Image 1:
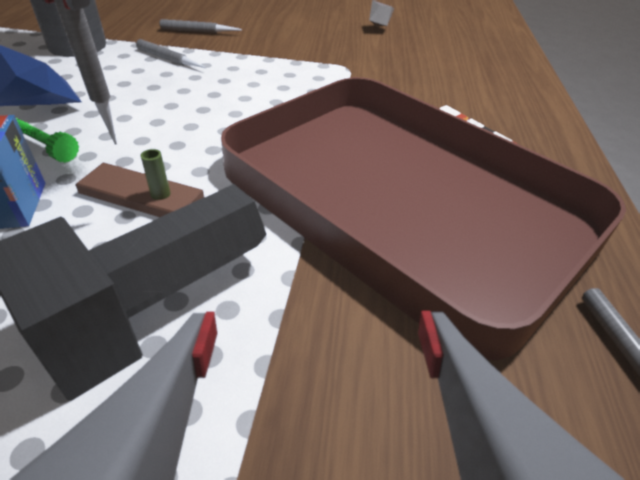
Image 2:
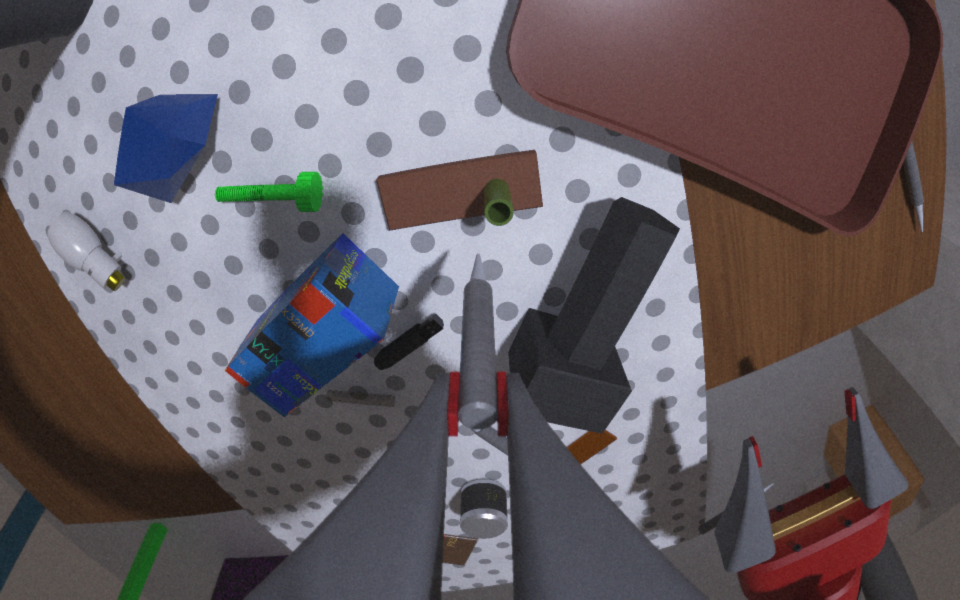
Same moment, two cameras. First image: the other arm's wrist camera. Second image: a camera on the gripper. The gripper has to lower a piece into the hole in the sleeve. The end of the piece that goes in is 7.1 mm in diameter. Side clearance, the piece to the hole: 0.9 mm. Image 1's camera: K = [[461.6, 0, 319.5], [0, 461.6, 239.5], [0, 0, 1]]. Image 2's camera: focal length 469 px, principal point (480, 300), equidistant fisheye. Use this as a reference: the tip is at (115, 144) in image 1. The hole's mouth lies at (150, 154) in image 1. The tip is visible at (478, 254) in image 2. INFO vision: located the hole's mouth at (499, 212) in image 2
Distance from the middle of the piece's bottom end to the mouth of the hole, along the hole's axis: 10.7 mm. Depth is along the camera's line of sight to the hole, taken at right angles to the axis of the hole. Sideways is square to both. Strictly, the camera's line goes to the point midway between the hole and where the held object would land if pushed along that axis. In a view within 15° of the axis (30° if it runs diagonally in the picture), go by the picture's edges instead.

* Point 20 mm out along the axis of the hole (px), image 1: (142, 121)
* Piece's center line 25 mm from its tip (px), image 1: (101, 100)
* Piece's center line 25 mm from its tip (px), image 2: (478, 288)
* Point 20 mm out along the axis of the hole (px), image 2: (501, 232)
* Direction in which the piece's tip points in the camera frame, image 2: [0.00, -0.55, 0.84]
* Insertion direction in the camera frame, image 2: [0.00, -0.52, 0.85]
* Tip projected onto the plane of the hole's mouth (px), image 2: (478, 243)
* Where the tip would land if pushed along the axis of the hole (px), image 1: (121, 161)
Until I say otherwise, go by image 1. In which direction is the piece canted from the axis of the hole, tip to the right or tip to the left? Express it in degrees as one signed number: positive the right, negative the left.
1
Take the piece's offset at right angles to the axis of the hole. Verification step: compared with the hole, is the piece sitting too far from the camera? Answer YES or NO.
NO
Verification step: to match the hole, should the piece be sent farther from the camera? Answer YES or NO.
YES
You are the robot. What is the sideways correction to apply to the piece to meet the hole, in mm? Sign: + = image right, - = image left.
+15.8 mm
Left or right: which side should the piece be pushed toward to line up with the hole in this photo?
right
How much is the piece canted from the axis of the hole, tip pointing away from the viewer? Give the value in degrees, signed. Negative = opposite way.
1
